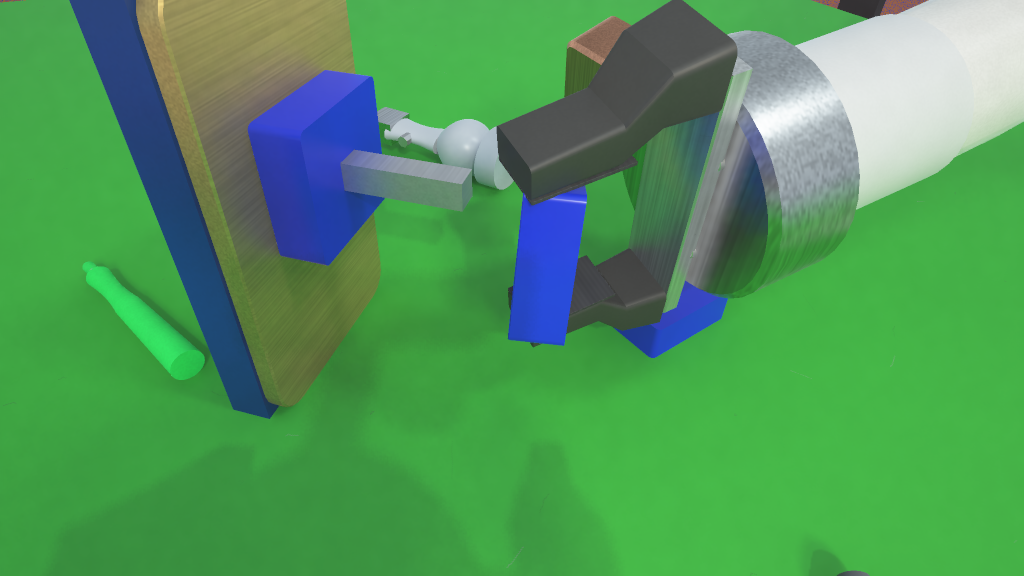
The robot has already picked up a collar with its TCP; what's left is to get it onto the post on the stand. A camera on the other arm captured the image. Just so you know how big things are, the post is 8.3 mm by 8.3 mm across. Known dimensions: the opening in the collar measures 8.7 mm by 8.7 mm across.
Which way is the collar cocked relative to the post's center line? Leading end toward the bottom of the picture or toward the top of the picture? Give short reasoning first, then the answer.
Leading end at (518, 239)
10 mm back along its center line: (556, 243)
If it were straight, that would be at (555, 246)
The difference has a component of 2.7 px toward the top of the picture
At about 3.86 px/mm, that's 2.7 / 3.86 = 0.7 mm
Its rear end leans asin(0.7 / 10) = 4° that way, so its leading end points toward the bottom of the picture
Answer: down
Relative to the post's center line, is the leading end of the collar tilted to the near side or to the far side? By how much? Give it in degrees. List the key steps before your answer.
Leading end at (518, 239)
10 mm back along its center line: (556, 243)
If it were straight, that would be at (555, 246)
The difference has a component of 1.0 px to the far side
At about 0.5 px/mm, that's 1.0 / 0.5 = 2.0 mm
Its rear end leans asin(2.0 / 10) = 12° that way, so its leading end points to the near side
Answer: 12° to the near side
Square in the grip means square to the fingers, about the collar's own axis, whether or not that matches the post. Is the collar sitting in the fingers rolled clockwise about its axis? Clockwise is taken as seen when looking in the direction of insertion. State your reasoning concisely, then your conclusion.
Across its leading end, its midline runs from (511, 305) to (525, 166)
Square in the fingers, that would run from (513, 283) to (523, 185)
So it's rolled about 27° clockwise
Answer: yes
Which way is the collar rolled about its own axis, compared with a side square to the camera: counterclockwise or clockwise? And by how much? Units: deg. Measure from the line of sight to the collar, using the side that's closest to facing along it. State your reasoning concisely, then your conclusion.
Across its leading end, its midline runs from (511, 305) to (525, 166)
Square to the camera, that would run from (510, 313) to (526, 163)
So it's rolled about 22° counterclockwise
Answer: 22° counterclockwise
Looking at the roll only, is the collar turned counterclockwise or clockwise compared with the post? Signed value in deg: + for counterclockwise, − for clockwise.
-13
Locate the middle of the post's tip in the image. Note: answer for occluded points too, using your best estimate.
(467, 190)
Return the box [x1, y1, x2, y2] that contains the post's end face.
[461, 169, 472, 211]
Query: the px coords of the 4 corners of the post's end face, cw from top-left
(472, 169), (472, 196), (462, 211), (461, 184)
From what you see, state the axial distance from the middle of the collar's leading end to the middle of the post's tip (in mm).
15.9
